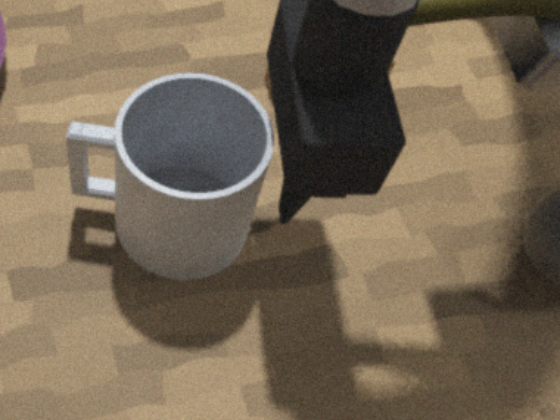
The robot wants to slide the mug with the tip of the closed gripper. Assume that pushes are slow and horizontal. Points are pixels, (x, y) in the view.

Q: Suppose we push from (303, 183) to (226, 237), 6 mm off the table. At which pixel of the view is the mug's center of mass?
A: (176, 185)

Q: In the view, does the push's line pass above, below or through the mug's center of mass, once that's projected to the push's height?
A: Below it

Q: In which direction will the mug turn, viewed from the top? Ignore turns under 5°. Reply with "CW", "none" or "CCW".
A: CW
